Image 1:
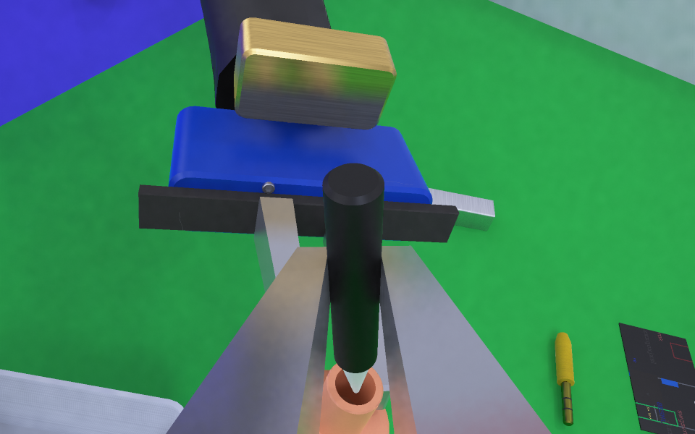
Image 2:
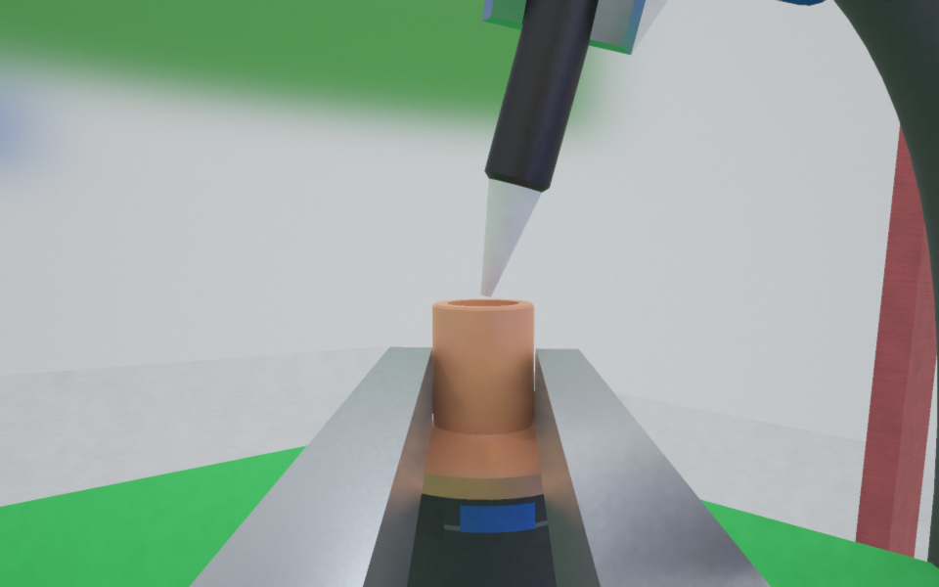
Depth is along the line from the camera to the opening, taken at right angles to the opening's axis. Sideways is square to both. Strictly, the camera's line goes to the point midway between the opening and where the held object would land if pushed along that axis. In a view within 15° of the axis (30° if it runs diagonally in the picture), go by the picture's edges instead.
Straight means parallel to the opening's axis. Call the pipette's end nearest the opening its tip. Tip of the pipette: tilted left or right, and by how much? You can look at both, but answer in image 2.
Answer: Left by 15°

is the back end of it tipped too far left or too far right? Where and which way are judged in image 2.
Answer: right

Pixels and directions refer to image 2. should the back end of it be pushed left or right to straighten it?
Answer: left

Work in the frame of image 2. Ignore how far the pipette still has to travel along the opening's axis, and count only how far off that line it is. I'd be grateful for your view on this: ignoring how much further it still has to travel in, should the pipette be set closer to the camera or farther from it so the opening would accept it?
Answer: closer

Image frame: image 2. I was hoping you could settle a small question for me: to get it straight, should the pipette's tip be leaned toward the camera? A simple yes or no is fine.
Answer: Yes

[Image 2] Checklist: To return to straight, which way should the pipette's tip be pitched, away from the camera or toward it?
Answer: The tip should be pitched 2° toward the camera.

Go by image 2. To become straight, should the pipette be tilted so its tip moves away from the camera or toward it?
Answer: It should be tilted so its tip moves toward the camera.
